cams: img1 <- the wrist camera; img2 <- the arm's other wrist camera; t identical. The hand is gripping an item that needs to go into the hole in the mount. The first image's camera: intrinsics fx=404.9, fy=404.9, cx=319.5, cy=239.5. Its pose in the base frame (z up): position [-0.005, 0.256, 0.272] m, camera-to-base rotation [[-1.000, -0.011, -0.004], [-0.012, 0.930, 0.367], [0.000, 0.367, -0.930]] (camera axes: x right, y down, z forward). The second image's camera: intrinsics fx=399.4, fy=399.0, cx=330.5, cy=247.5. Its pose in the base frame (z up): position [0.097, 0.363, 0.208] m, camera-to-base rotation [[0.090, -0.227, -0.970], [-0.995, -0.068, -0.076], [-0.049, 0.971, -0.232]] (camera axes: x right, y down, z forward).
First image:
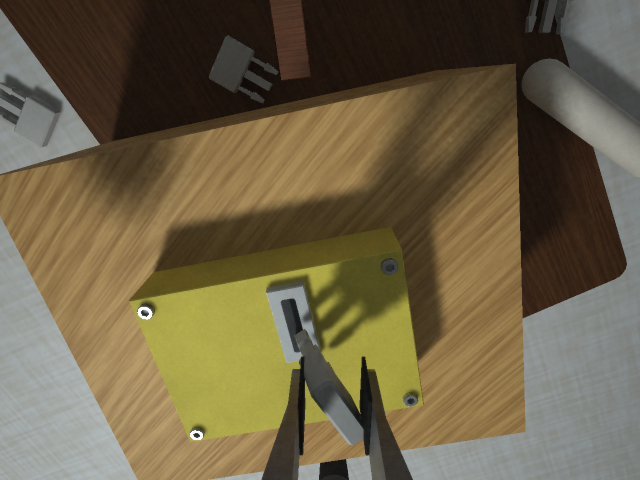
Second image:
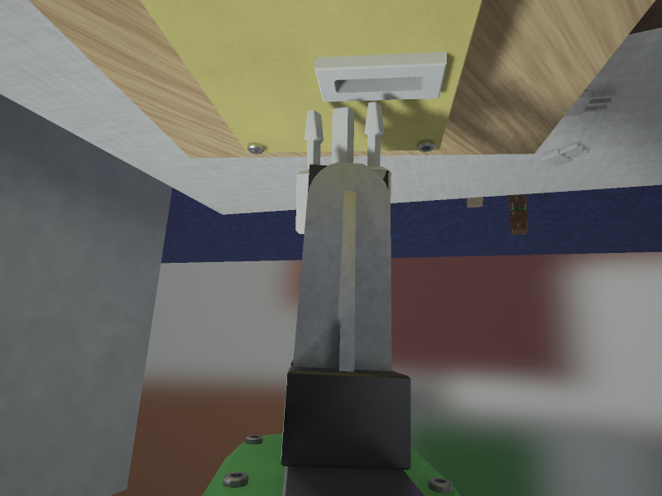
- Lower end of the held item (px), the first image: (313, 351)
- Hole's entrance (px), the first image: (294, 326)
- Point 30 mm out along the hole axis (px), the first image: (289, 379)
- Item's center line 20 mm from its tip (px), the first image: (327, 383)
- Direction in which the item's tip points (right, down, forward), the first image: [-0.26, -0.31, 0.92]
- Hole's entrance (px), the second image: (379, 85)
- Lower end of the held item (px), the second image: (343, 109)
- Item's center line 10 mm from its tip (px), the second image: (343, 144)
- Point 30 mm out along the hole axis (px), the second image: (377, 188)
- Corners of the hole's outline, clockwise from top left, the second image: (333, 80), (426, 76), (424, 90), (336, 93)
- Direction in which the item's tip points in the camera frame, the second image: [0.02, -1.00, -0.03]
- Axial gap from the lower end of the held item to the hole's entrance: 3.6 mm
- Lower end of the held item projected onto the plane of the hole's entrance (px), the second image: (344, 97)
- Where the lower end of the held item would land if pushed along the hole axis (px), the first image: (313, 345)
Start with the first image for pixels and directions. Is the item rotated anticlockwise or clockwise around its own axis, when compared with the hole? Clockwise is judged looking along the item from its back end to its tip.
Anticlockwise
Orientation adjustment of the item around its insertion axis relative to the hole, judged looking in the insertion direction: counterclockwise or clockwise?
clockwise
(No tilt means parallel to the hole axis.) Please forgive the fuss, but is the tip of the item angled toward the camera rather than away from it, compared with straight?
No
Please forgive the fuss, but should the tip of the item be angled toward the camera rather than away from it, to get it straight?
Yes
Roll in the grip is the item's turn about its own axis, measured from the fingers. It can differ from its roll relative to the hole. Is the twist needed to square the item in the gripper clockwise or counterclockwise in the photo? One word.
clockwise
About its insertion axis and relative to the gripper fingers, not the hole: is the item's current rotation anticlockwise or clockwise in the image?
anticlockwise
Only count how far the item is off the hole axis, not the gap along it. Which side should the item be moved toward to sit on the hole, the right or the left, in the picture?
left
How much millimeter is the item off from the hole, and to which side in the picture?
7.7 mm to the right
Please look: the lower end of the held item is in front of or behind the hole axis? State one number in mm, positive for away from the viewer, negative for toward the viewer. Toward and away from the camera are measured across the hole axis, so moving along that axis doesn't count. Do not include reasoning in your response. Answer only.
8.4
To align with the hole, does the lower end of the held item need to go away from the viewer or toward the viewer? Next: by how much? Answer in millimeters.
Toward, 8.4 mm
